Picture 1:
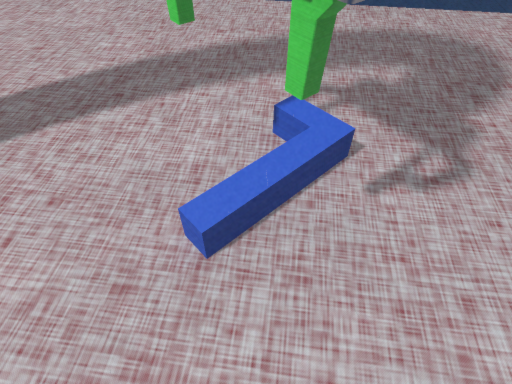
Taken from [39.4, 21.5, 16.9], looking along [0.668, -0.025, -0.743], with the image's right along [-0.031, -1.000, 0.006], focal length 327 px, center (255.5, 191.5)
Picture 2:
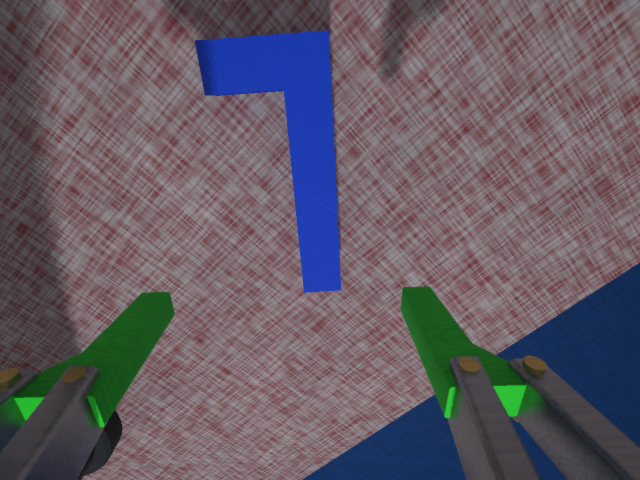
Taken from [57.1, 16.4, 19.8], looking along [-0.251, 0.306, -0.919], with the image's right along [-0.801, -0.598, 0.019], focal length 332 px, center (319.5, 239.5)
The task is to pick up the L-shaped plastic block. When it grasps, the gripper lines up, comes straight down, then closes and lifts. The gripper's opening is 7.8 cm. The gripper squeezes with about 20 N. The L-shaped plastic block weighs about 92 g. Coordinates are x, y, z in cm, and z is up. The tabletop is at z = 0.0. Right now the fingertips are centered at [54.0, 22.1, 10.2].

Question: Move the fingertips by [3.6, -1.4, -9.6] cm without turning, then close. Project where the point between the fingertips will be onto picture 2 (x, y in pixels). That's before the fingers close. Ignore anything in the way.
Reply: [260, 156]

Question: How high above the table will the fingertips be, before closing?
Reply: 0.7 cm

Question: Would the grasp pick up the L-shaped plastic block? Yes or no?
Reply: No

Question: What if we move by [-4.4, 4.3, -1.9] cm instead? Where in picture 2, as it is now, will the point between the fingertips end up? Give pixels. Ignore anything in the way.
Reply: [316, 387]

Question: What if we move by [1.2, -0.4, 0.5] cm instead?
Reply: [262, 281]
